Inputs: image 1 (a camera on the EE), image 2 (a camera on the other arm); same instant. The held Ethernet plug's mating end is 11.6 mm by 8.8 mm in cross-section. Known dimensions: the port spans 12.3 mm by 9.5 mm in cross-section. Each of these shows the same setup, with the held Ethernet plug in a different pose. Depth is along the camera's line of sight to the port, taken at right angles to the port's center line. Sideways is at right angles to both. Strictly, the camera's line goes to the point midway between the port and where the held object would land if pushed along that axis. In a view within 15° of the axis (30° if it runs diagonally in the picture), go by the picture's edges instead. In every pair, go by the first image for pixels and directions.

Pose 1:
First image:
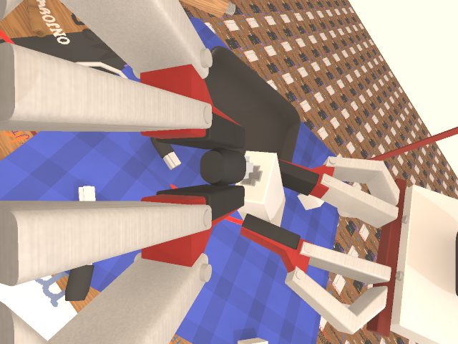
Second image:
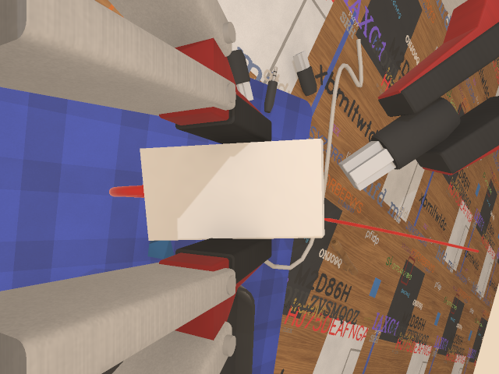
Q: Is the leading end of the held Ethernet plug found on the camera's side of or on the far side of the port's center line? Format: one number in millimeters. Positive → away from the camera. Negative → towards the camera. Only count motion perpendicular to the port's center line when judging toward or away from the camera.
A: -1.3
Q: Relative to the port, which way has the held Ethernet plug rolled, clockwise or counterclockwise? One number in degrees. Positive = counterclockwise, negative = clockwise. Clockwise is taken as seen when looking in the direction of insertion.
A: +3.3
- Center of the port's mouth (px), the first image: [250, 174]
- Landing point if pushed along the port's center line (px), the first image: [247, 177]
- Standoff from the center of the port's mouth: 11.2 mm

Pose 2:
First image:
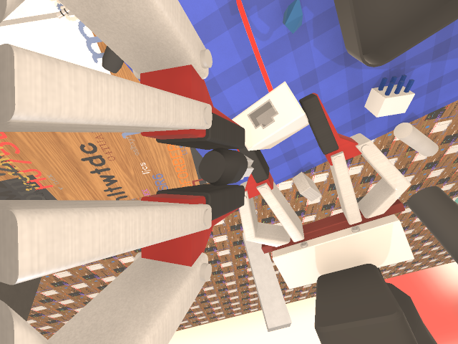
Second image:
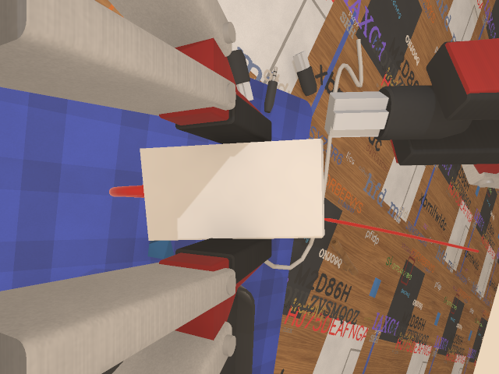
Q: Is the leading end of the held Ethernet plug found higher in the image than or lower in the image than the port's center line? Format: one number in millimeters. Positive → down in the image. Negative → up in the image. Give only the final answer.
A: +27.2
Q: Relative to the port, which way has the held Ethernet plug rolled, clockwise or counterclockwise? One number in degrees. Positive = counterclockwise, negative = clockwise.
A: +28.4
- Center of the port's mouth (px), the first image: [262, 114]
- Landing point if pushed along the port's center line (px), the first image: [243, 166]
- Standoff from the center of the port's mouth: 0.7 mm

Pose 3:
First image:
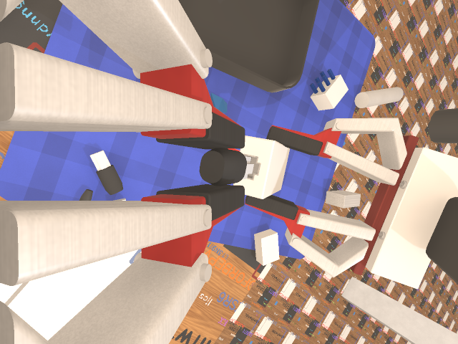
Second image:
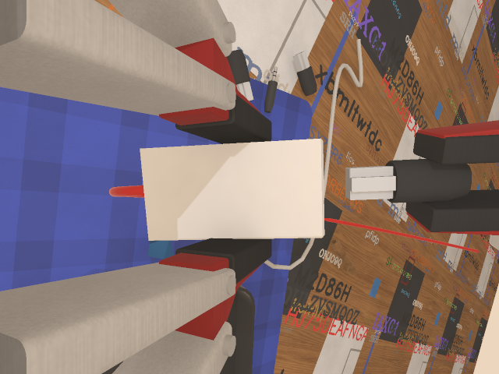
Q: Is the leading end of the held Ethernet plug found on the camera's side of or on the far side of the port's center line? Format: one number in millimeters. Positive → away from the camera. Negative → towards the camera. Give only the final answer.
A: -0.3
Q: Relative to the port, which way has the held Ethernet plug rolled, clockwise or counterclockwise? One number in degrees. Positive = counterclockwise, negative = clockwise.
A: 0.0
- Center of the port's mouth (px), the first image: [248, 167]
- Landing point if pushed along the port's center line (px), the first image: [249, 166]
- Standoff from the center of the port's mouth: 10.6 mm

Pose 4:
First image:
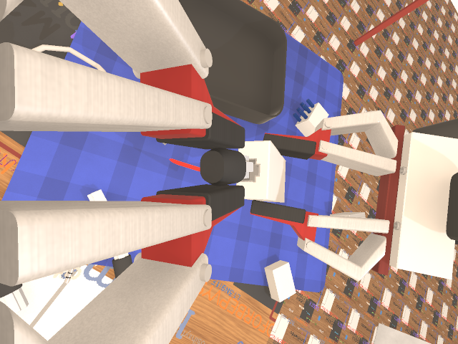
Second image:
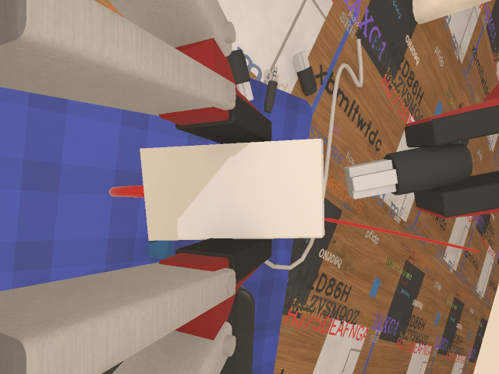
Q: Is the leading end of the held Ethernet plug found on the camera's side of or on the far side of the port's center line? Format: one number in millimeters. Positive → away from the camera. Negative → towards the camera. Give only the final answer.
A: -0.2
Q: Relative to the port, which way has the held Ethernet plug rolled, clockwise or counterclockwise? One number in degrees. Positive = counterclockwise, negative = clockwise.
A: +0.5
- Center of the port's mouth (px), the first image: [248, 170]
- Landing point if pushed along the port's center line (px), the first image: [249, 170]
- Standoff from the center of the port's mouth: 11.0 mm

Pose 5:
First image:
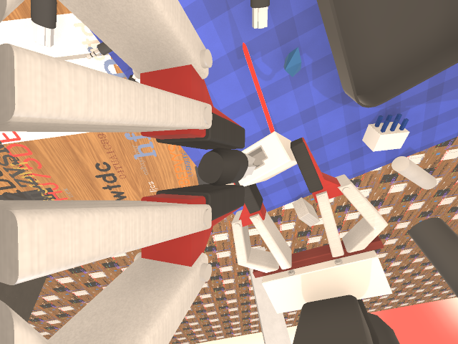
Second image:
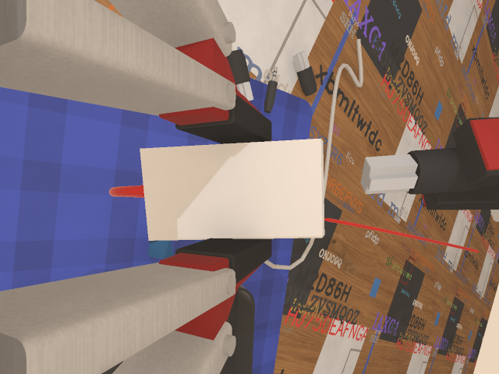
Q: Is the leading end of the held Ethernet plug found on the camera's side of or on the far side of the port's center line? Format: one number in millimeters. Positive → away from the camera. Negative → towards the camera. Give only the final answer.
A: +0.4
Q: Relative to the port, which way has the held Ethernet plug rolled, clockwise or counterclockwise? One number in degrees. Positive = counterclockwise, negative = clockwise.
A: +32.6
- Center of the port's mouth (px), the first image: [254, 157]
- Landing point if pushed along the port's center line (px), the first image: [253, 165]
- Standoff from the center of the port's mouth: 15.7 mm
